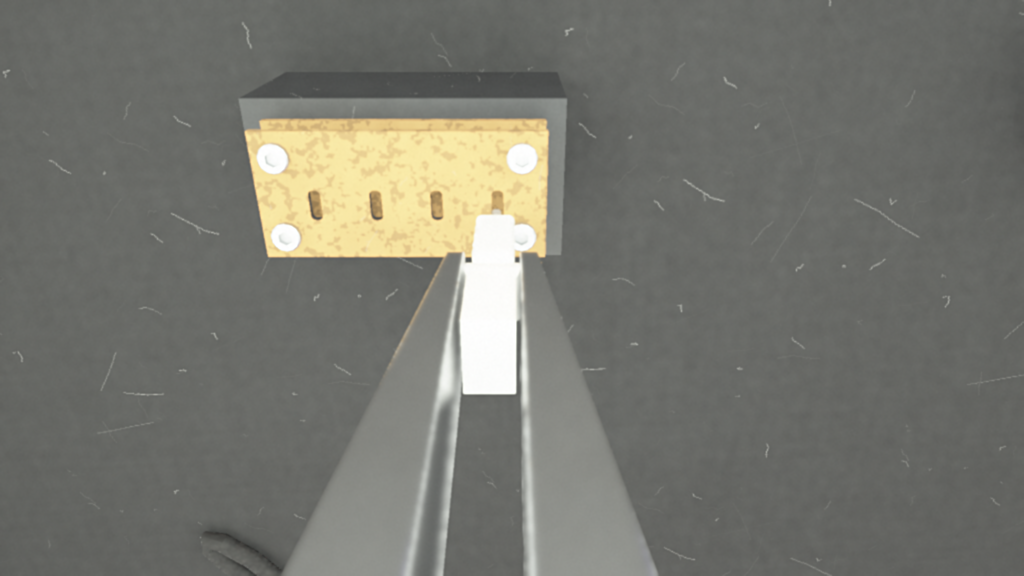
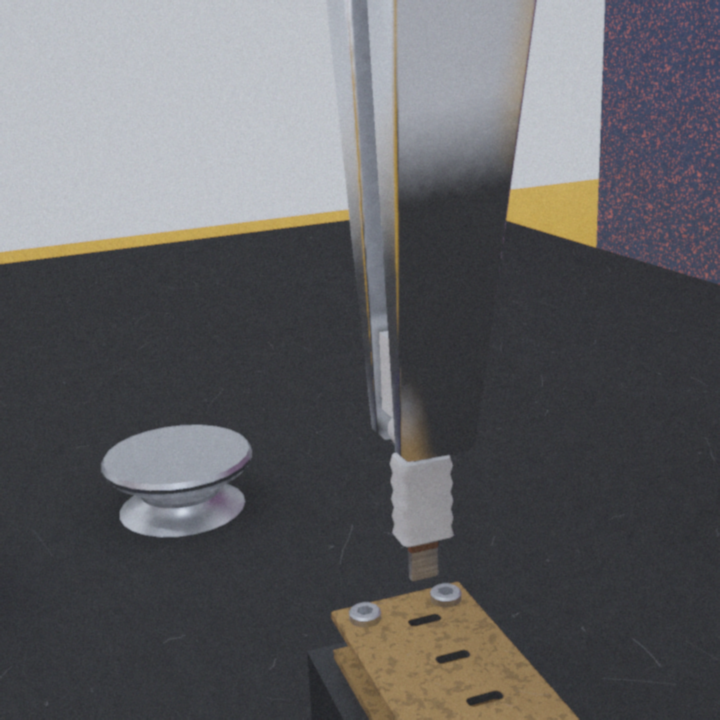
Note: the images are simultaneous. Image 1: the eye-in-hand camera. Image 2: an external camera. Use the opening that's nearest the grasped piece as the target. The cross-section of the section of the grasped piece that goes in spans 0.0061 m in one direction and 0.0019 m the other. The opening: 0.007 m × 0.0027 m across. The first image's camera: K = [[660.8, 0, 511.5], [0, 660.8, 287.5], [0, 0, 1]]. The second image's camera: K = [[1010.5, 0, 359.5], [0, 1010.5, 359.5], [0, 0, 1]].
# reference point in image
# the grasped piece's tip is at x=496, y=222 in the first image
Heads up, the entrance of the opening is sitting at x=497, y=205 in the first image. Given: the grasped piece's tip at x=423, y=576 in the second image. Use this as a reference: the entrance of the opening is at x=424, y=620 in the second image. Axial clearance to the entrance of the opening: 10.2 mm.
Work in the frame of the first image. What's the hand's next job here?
It's lined up and straight, so guide it straight in.
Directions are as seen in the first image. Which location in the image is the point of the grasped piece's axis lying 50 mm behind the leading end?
x=489, y=354
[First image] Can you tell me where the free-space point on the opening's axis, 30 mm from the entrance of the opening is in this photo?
x=494, y=263
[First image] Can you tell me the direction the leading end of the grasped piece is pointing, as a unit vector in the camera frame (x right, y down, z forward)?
[0.00, -0.46, 0.89]
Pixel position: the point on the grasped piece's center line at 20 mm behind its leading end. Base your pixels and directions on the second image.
x=421, y=485
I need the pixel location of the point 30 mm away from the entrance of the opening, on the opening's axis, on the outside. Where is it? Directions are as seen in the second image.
x=421, y=485
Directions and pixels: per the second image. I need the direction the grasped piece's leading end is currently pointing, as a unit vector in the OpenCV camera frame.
[0.04, 0.94, 0.33]
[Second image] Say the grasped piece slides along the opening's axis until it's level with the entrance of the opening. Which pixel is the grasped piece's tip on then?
x=425, y=620
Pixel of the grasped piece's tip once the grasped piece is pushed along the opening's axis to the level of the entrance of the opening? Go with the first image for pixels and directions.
x=497, y=205
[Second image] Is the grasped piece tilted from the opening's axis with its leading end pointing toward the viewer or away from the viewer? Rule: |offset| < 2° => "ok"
ok
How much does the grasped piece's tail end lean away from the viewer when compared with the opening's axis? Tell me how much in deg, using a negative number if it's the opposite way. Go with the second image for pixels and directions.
0
